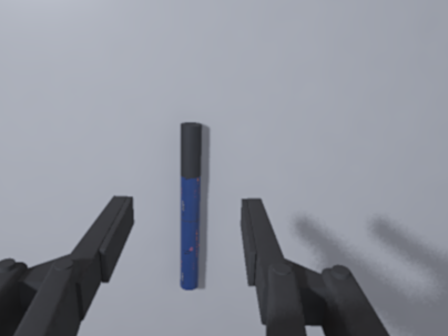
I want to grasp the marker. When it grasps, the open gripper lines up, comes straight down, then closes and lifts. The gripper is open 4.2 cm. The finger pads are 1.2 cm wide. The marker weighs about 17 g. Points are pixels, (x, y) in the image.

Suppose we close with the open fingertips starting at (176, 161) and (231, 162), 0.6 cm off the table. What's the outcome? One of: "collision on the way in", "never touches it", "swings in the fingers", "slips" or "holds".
holds
